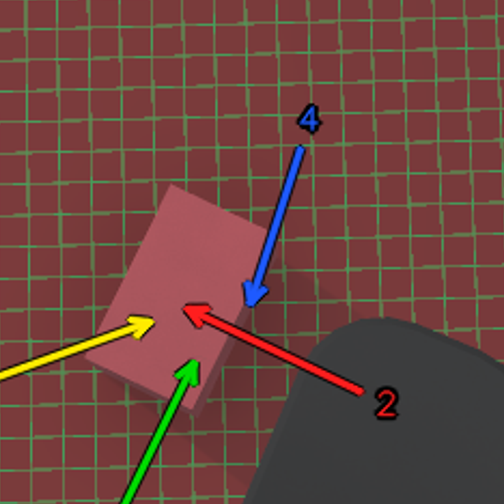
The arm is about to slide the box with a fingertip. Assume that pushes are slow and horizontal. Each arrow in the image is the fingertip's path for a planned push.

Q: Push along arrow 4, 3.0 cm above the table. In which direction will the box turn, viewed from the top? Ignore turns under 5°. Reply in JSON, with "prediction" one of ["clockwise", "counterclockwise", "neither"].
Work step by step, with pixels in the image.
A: The push goes from [300, 149] to [250, 302].
In the image, it goes mostly down.
The center of mass is at [184, 305]. Projected to the push's height, it's at [183, 301].
The push's line passes right of the center of mass.
Pushing down, right of the center of mass, turns it clockwise.
Answer: {"prediction": "clockwise"}
